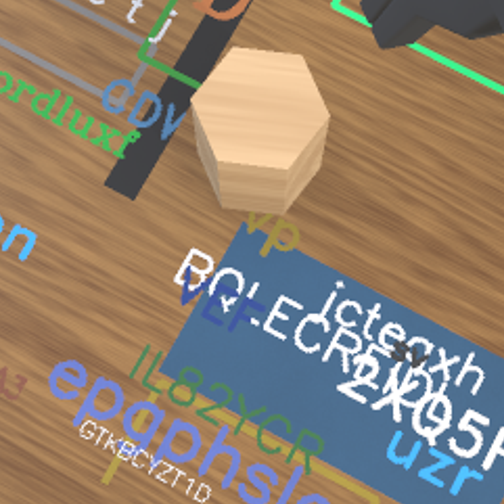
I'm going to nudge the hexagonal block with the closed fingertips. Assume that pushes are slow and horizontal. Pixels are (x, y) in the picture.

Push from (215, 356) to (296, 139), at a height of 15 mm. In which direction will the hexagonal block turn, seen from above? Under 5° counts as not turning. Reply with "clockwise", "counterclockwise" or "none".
counterclockwise
